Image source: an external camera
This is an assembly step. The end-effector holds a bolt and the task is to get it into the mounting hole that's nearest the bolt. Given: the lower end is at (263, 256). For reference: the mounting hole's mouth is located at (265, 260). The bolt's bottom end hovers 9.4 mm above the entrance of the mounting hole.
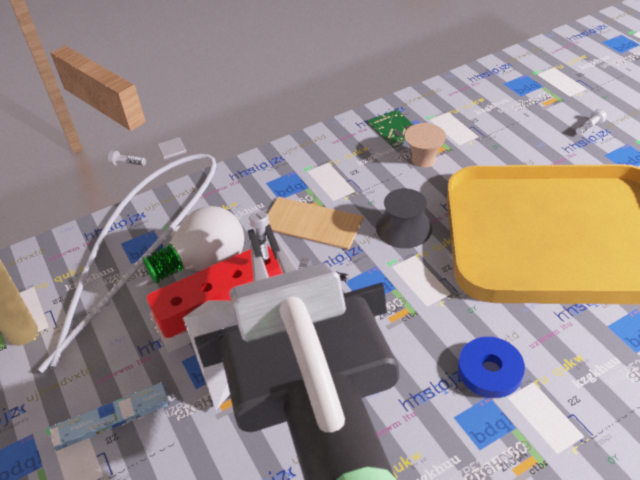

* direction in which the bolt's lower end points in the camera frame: [0.07, 0.84, 0.53]
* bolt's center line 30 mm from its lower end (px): (259, 224)
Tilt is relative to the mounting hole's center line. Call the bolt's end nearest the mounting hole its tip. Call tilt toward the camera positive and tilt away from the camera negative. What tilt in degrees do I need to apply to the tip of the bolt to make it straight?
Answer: -14°
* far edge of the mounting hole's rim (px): (264, 256)
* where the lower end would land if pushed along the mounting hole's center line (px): (265, 264)
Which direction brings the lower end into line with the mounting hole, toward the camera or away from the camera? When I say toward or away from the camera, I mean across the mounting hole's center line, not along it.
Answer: away
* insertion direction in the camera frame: [0.06, 0.68, 0.73]
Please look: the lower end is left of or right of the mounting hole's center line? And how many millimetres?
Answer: left, 0.5 mm
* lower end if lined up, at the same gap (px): (263, 253)
